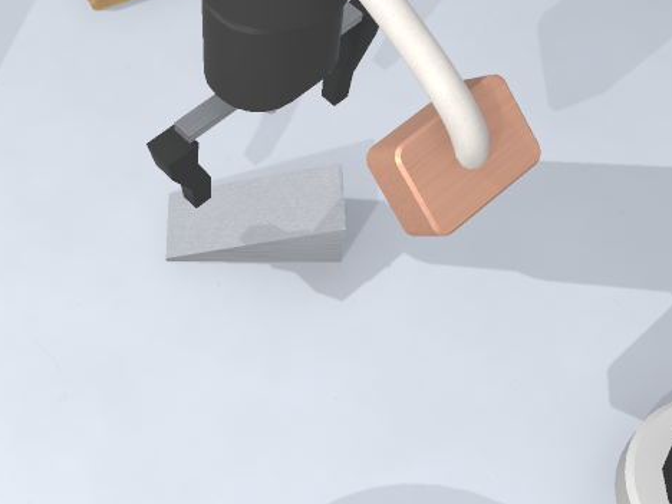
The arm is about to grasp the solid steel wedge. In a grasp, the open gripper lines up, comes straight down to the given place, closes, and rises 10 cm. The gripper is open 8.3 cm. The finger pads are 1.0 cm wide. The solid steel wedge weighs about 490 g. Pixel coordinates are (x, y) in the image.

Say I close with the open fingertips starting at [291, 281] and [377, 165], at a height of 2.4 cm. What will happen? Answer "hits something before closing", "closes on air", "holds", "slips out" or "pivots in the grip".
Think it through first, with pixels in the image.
Way in: clear.
The fingers overlap it by 0.8 cm from their tips.
They meet a corner or a slope.
That's too steep for friction to hold.
Answer: slips out
